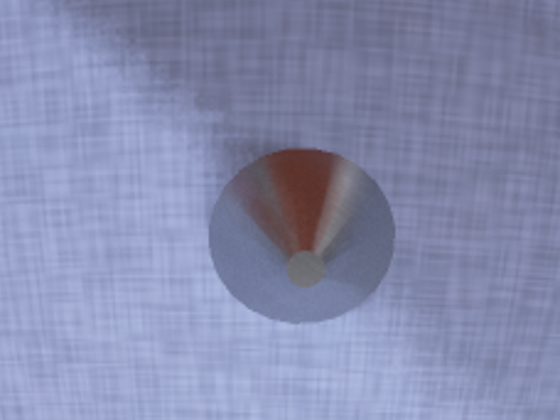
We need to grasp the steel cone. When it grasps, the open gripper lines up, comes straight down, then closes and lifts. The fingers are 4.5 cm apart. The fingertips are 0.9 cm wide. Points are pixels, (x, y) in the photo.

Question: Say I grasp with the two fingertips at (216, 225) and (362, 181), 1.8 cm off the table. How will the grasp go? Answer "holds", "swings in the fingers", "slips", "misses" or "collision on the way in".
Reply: slips
